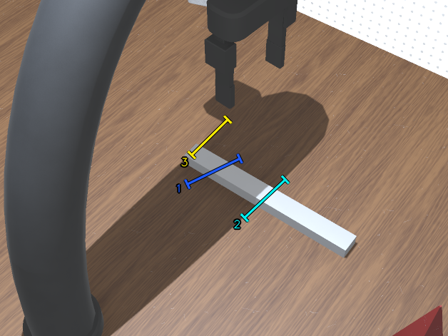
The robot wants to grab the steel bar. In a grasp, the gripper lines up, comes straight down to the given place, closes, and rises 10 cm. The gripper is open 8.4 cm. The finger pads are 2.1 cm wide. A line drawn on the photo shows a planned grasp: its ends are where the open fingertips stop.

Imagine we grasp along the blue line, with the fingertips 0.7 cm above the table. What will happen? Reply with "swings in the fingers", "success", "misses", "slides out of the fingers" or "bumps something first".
swings in the fingers
